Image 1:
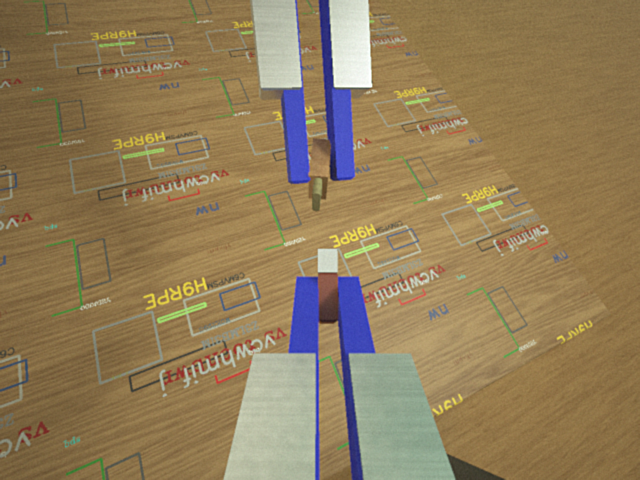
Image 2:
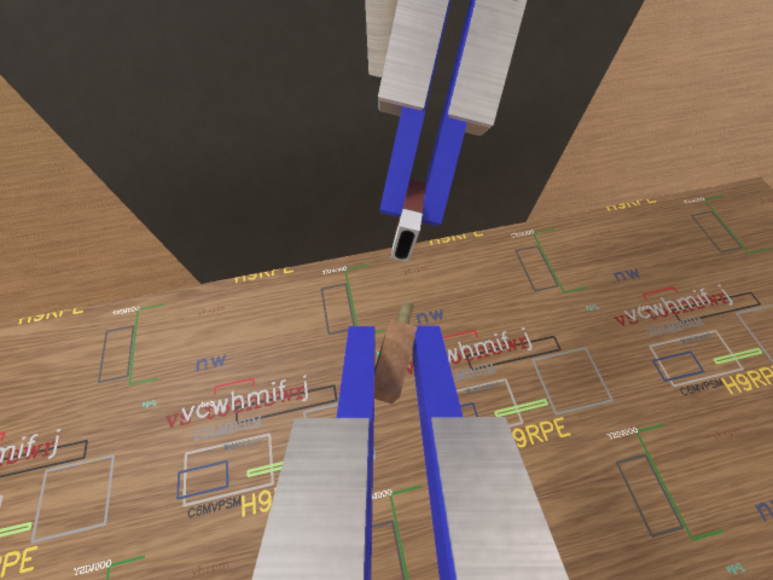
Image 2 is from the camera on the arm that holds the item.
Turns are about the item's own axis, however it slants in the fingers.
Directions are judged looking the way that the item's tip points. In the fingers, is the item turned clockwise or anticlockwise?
clockwise

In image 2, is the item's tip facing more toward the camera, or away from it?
away
